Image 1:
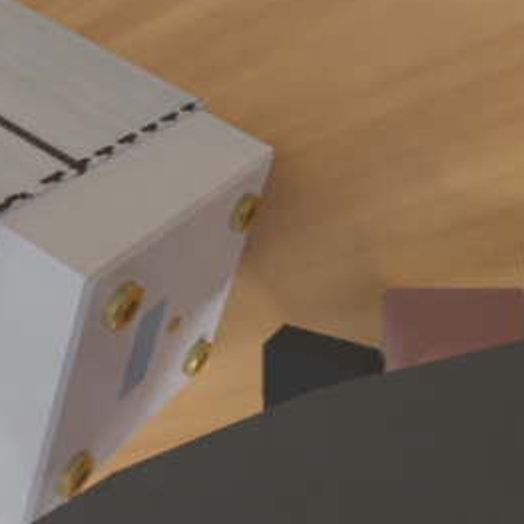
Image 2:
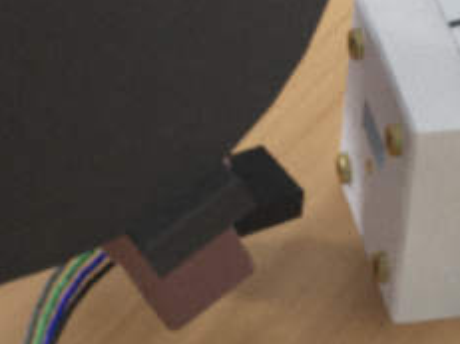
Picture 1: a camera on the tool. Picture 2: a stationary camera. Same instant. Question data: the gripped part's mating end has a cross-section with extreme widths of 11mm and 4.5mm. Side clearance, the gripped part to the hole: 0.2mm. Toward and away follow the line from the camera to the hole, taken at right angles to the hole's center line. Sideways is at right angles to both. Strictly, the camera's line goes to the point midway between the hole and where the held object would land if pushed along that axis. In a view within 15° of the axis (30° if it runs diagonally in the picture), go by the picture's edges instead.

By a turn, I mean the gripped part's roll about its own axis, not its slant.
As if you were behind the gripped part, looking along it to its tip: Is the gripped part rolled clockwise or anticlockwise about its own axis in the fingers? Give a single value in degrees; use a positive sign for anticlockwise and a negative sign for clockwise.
0
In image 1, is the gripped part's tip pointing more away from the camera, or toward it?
Away
